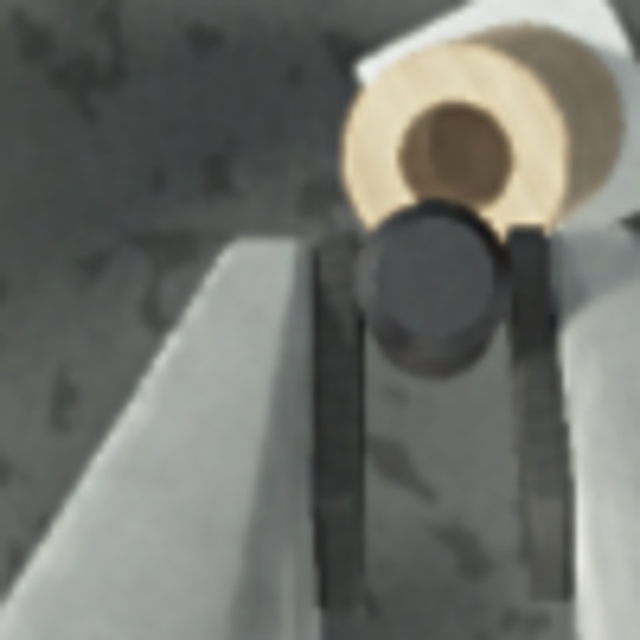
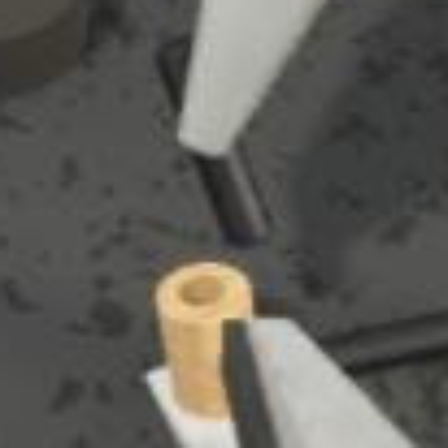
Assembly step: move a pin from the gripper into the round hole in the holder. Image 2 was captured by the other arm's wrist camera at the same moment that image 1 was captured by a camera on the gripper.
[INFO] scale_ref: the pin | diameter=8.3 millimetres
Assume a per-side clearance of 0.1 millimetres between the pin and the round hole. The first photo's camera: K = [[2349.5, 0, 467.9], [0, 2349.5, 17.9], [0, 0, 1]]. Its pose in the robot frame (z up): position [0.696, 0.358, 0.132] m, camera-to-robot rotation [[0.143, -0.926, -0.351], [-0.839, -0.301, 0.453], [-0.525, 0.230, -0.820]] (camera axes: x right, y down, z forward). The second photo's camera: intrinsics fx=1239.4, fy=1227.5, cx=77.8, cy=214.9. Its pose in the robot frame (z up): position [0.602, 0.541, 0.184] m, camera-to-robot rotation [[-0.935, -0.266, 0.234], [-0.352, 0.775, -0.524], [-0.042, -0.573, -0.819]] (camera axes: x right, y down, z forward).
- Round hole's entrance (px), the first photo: (455, 159)
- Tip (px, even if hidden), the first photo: (433, 318)
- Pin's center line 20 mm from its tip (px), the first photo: (434, 298)
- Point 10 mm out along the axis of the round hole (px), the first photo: (420, 178)
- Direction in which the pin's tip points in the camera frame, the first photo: [-0.02, 0.18, 0.98]
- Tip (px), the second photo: (251, 239)
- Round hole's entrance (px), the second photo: (202, 290)
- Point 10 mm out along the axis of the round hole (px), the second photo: (195, 245)
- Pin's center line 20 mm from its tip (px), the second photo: (210, 133)
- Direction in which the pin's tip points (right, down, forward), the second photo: [0.37, 0.88, 0.29]
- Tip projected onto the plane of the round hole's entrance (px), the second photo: (256, 285)
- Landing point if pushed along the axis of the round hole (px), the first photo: (468, 291)
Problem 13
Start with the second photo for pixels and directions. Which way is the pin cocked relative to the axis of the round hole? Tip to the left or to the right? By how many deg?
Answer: 13° right
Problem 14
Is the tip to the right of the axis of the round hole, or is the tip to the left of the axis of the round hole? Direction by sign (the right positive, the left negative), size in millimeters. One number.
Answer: 9.4
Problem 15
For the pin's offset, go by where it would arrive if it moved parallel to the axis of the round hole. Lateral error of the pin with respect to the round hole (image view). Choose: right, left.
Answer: Right
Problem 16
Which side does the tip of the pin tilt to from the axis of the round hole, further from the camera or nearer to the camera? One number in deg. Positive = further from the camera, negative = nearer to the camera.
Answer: -16
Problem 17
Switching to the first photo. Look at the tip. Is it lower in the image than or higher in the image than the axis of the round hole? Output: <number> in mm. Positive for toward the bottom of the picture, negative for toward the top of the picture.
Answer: 9.4
